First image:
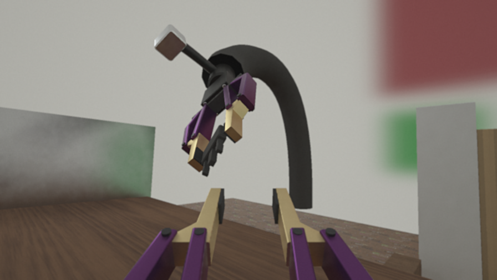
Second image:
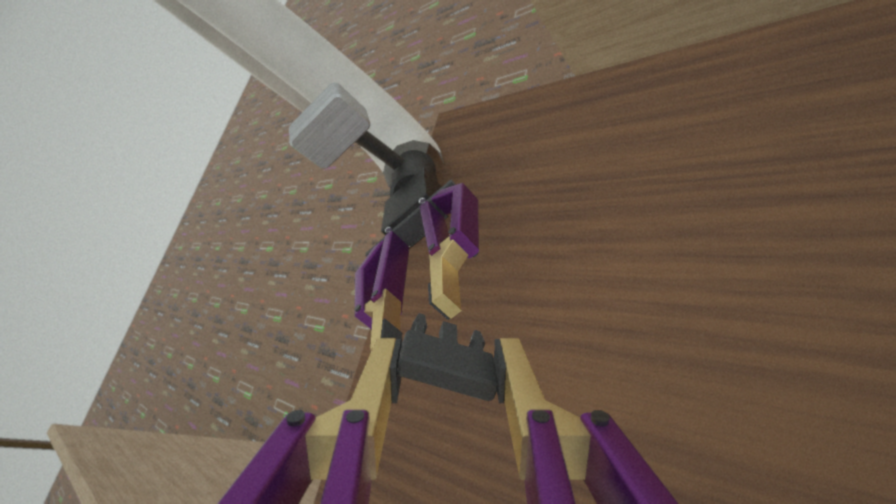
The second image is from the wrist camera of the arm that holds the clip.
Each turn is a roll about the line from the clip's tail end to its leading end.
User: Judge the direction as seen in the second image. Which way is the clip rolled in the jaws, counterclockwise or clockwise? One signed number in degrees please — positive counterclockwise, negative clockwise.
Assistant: -18
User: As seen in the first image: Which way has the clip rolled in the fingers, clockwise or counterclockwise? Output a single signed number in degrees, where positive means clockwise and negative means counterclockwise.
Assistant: -18
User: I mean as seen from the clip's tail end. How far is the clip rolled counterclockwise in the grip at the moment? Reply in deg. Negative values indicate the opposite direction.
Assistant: -18
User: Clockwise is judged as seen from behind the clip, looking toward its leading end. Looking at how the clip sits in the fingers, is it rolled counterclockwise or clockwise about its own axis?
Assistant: Clockwise
